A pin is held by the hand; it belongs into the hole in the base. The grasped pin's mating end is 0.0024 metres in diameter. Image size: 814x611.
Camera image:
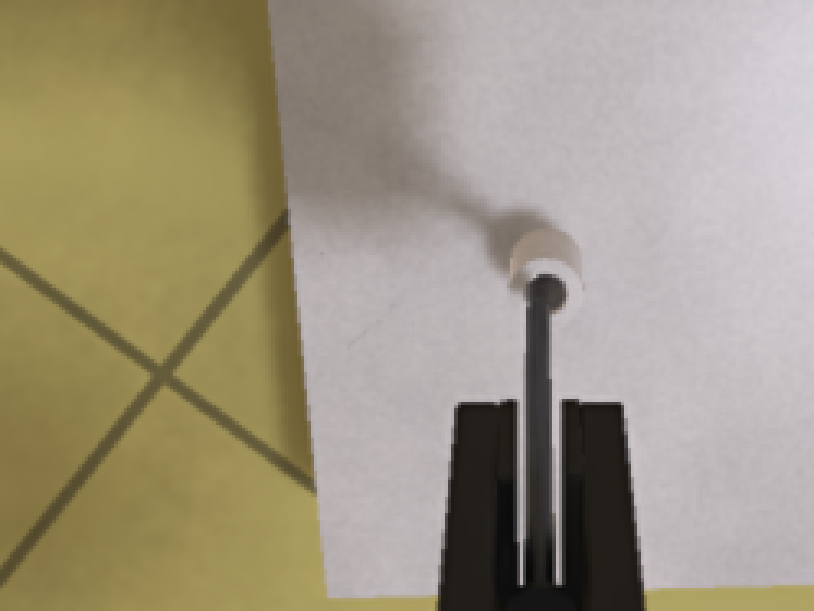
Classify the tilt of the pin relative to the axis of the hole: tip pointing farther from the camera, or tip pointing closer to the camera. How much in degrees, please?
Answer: 0°

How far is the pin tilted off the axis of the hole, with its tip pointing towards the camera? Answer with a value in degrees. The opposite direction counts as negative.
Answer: 0

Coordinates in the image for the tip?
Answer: (537, 300)

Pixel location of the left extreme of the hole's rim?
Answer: (525, 294)

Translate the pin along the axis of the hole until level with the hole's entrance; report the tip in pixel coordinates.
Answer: (537, 294)

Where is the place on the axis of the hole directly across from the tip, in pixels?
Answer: (545, 300)

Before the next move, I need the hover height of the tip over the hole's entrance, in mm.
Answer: 1.8 mm

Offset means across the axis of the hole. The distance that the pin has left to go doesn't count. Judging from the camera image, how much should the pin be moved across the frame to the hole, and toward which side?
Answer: 0.8 mm toward the right

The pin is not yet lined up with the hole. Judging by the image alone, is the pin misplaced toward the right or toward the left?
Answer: Toward the left

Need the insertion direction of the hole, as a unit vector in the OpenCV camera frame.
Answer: [0.05, -0.46, 0.89]

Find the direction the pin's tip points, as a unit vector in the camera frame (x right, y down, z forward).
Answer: [0.03, -0.46, 0.89]
